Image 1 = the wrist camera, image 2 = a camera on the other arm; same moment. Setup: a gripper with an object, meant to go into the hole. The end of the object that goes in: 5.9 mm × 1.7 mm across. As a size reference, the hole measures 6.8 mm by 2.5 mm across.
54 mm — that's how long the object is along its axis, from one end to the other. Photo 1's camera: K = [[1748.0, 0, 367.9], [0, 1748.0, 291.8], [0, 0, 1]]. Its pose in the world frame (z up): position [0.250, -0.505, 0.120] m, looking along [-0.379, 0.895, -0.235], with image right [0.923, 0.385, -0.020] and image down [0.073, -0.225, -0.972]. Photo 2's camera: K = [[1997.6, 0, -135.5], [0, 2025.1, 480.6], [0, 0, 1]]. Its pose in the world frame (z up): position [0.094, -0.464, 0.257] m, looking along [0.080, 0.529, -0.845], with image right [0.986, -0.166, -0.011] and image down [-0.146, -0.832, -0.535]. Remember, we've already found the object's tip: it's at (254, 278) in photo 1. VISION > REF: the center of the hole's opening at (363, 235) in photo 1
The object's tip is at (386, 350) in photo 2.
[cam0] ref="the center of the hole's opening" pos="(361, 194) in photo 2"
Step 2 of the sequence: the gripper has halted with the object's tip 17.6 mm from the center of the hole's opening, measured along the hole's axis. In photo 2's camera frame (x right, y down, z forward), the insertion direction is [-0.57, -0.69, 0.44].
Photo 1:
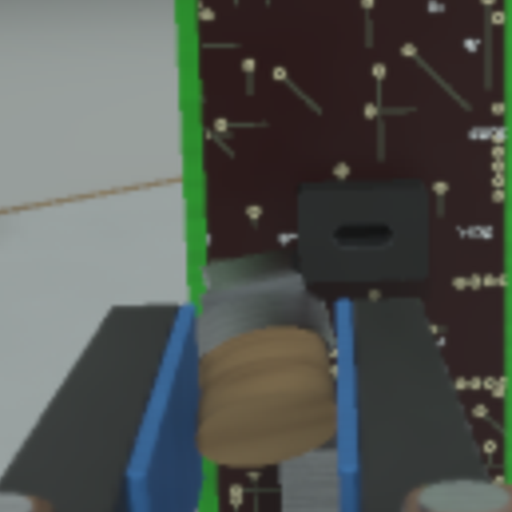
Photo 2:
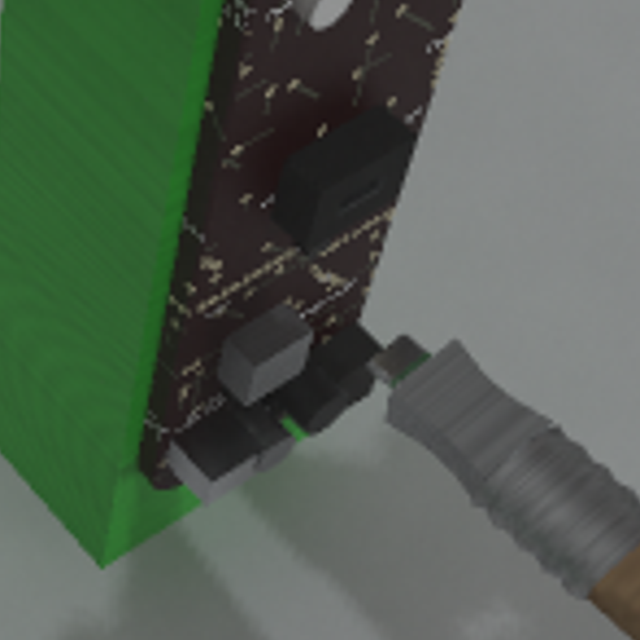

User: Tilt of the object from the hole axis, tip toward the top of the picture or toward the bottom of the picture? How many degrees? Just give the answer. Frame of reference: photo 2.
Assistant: down, 2°
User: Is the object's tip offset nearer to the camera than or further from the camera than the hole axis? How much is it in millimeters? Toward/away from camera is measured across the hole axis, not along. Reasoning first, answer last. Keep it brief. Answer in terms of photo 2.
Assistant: Tip at (386, 350), hole at (361, 194)
Gap along the axis ≈ 17.6 mm
Pushed straight in, it lands at (280, 246)
Its miss has a component of 22.6 px nearer to the camera
Scale that way ≈ 3.43 px/mm
Offset = 22.6 / 3.43 = 6.6 mm
Final answer: nearer, 6.6 mm
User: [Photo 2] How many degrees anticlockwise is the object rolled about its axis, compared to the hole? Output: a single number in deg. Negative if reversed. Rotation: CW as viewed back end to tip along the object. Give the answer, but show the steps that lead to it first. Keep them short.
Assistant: Across its tip, its midline runs from (366, 366) to (406, 334)
Matched to the hole, that would run from (367, 363) to (405, 336)
So it's rolled about 10° anticlockwise
Final answer: 10
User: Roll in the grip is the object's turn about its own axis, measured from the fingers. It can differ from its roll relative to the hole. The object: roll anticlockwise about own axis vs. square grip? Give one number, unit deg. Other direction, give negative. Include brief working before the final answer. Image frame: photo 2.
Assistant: Across its tip, its midline runs from (366, 366) to (406, 334)
Square in the fingers, that would run from (367, 363) to (405, 336)
So it's rolled about 10° anticlockwise
Final answer: 10
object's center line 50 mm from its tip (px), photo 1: (267, 413)
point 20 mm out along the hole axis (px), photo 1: (371, 275)
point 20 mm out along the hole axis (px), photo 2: (484, 309)
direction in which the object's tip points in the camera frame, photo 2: [-0.60, -0.66, 0.45]
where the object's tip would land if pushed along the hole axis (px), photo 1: (256, 243)
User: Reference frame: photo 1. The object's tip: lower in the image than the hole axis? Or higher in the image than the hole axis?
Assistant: lower
